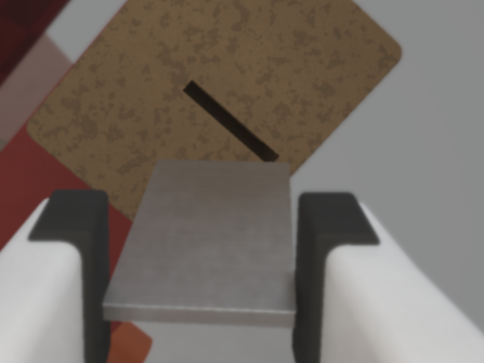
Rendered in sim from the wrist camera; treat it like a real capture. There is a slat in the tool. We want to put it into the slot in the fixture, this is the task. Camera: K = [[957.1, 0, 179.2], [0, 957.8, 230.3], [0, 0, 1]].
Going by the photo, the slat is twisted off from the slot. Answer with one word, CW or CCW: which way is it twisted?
CCW
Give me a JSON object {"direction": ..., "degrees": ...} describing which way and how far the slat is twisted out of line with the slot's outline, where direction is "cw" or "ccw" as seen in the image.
{"direction": "ccw", "degrees": 41}
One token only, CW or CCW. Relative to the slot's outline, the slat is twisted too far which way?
CCW
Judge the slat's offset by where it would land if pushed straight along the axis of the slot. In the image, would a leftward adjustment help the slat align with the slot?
No
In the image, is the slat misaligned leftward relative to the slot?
Yes
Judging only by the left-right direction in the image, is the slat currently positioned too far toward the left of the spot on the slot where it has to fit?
Yes
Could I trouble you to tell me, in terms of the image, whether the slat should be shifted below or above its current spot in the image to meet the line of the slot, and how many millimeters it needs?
Above, 2.5 mm
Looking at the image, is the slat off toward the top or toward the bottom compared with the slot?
It's off toward the bottom of the image.
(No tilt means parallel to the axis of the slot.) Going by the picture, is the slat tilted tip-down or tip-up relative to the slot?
tip-up
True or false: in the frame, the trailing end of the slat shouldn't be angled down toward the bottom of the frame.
True
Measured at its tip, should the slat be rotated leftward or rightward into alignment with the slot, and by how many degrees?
Leftward, 4°
